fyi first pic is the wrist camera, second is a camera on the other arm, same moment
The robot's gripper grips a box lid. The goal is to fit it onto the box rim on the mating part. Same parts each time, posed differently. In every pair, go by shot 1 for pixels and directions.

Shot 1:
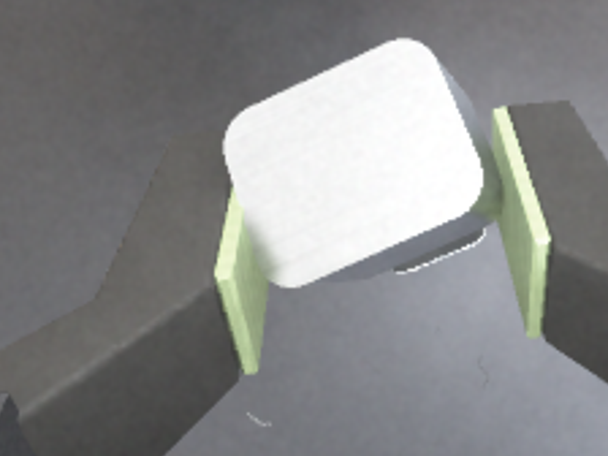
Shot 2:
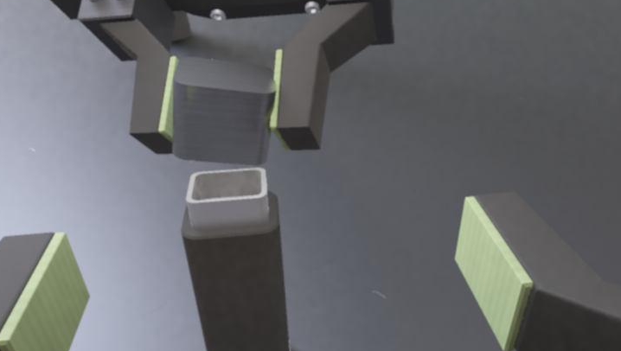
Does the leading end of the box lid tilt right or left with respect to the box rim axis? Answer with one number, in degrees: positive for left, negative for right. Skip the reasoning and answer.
-10.3
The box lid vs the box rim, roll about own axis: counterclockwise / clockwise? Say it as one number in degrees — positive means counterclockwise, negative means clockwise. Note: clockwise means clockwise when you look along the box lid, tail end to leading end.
+0.6
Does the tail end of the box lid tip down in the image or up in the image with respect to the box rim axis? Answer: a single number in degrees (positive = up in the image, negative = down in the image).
-2.4

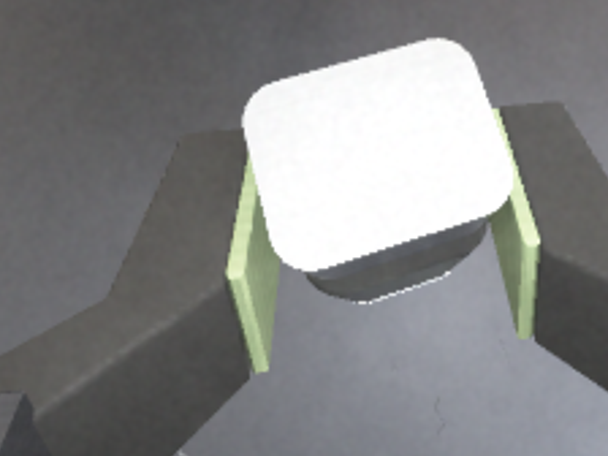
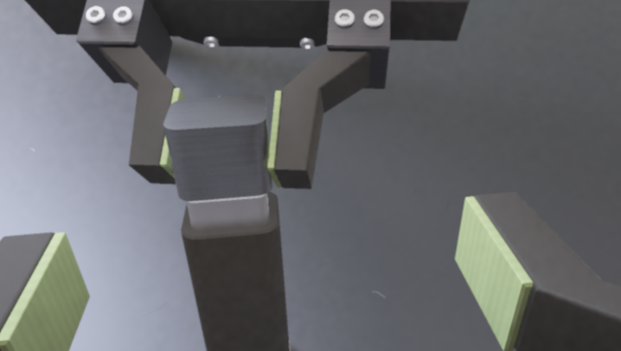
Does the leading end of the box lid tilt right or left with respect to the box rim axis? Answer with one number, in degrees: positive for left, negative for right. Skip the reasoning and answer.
+0.2
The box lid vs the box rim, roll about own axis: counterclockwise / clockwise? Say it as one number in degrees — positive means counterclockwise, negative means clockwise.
0.0
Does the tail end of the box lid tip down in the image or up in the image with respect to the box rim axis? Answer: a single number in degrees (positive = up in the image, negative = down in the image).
+0.1

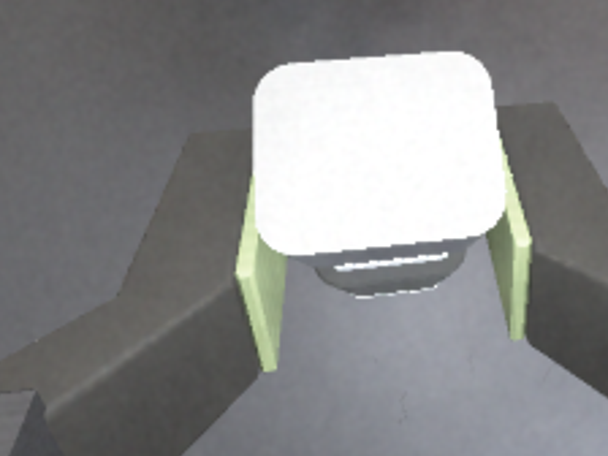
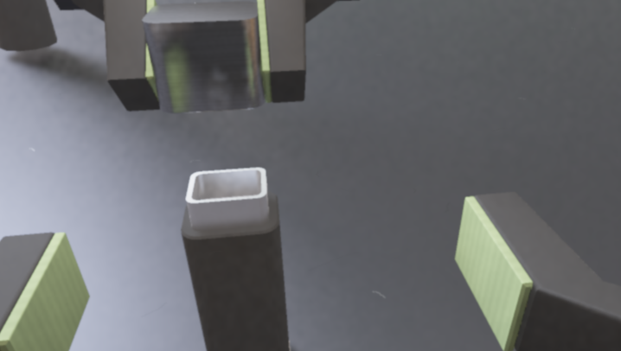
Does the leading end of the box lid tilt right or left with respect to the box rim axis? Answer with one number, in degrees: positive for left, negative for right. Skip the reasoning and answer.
0.0
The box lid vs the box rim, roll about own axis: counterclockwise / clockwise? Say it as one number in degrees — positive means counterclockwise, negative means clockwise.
0.0
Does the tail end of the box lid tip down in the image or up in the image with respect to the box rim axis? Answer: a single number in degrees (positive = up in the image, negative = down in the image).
0.0

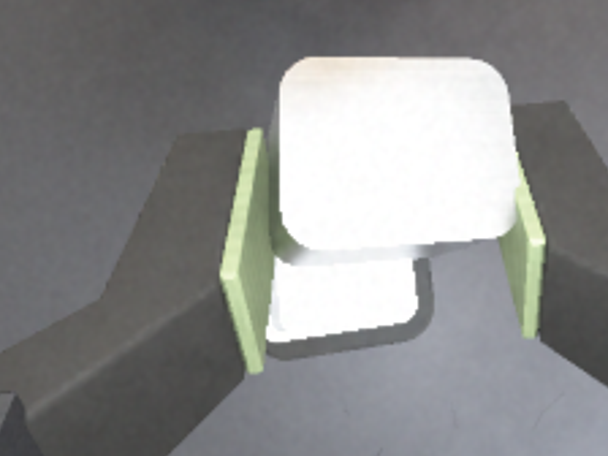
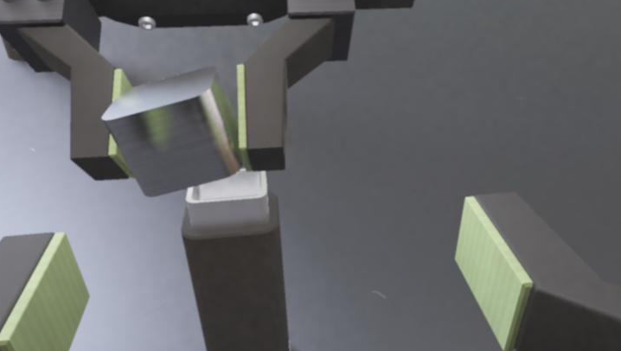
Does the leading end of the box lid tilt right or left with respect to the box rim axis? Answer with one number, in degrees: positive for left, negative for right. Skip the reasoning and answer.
+13.3
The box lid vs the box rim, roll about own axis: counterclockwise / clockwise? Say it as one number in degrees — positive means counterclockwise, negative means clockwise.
-2.6
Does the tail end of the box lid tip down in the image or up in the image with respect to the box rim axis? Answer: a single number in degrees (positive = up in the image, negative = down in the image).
+1.3

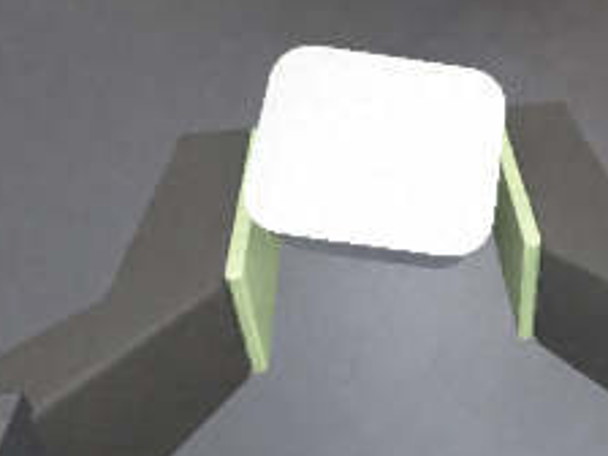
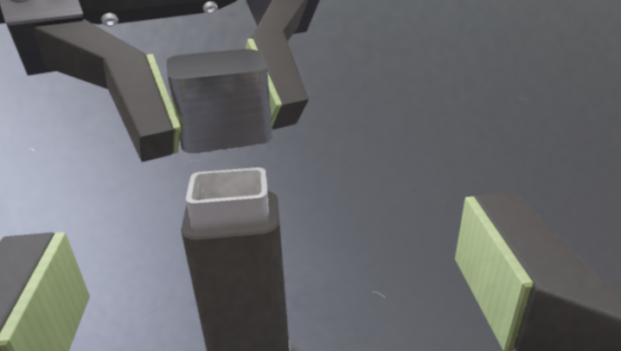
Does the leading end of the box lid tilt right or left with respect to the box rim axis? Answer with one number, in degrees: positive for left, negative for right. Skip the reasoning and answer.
+0.2
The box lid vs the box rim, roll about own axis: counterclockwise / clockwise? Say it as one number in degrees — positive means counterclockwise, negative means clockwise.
+9.0
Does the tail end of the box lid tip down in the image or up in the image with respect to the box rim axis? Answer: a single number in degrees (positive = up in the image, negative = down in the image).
+0.4
